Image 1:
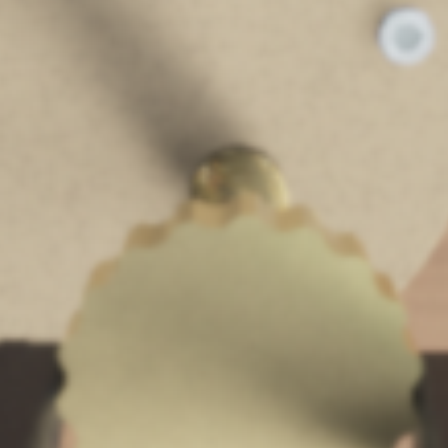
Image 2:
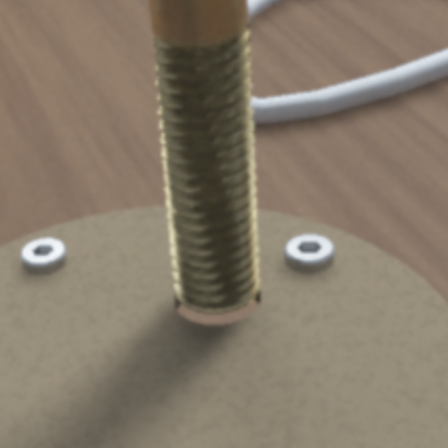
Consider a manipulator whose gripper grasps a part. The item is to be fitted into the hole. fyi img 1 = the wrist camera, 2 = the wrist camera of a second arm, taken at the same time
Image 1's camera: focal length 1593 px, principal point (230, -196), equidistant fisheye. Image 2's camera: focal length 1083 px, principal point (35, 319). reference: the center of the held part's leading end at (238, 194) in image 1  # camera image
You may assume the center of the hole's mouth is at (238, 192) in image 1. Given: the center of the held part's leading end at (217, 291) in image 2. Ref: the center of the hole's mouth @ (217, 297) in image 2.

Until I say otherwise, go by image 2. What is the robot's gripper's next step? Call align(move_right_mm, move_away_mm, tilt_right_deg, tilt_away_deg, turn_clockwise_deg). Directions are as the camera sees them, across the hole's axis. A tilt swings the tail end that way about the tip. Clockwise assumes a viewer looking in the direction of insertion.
align(0.0, 0.0, 0, 0, 0)
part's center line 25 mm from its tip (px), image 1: (238, 251)
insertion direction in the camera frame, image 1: [0.00, 0.04, 1.00]
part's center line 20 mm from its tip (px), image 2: (207, 141)
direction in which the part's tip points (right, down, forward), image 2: [0.15, 0.79, 0.59]
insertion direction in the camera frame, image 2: [0.15, 0.79, 0.59]
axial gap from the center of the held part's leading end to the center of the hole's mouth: 1.0 mm
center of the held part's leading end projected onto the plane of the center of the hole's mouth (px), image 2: (217, 298)
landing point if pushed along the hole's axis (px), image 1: (238, 192)
